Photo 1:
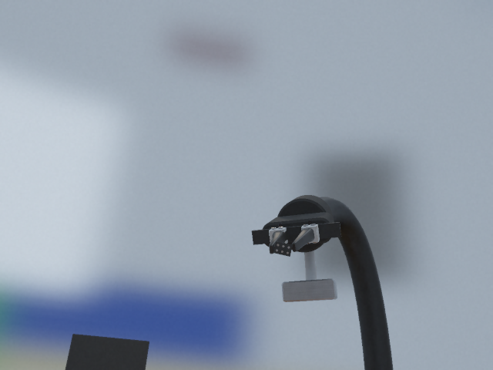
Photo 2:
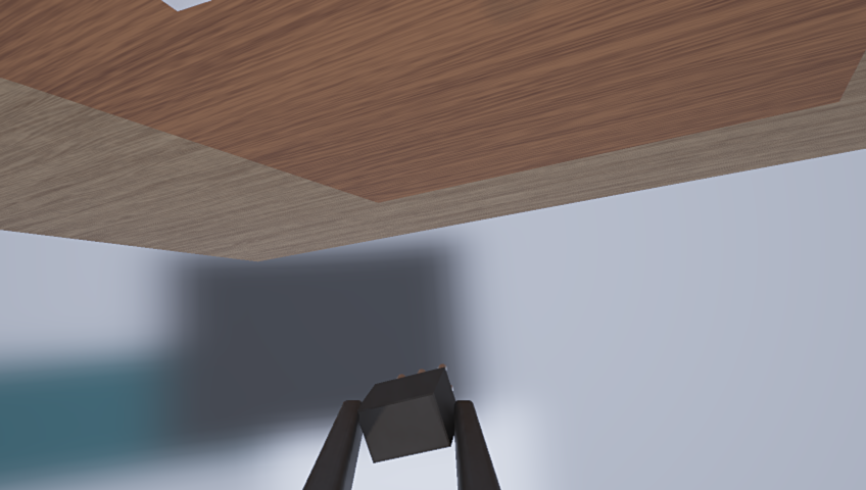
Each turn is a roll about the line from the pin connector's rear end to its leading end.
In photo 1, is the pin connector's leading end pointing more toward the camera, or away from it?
Toward
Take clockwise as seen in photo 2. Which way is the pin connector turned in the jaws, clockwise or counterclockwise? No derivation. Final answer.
Counterclockwise
